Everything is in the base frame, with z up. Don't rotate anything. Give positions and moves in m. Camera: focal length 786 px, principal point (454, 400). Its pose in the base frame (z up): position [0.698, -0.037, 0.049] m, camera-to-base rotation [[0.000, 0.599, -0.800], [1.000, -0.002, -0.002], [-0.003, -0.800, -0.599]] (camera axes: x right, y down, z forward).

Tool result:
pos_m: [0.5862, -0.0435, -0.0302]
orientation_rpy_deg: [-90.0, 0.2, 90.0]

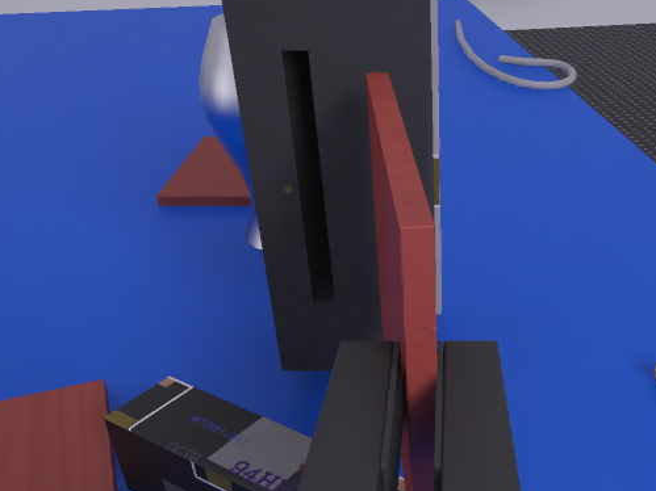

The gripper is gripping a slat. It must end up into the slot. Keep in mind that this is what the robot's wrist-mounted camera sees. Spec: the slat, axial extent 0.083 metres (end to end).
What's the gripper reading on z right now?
-0.0302
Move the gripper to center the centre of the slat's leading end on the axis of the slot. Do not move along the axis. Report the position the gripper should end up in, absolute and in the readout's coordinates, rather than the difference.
[0.5862, -0.0633, -0.0287]
